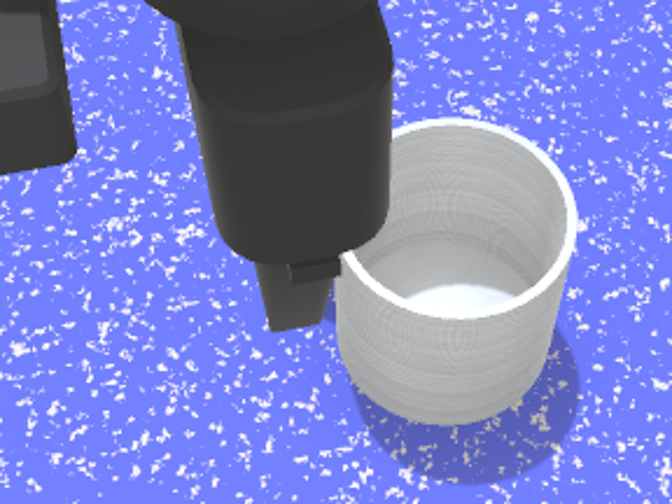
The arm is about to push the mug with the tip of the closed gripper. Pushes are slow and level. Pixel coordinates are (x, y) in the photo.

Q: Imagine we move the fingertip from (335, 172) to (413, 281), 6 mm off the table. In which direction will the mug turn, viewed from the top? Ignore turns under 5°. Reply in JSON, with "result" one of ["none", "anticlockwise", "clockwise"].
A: {"result": "none"}
